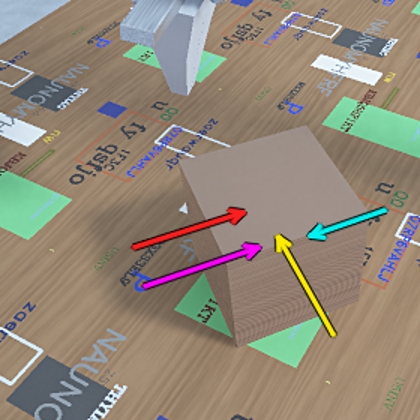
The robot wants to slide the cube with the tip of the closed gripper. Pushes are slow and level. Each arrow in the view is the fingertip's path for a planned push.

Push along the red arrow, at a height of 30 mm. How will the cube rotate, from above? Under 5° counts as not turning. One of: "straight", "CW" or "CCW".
CW

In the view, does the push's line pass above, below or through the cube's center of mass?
Above it

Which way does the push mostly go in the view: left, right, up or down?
right

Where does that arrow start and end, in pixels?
From (134, 247) to (243, 212)
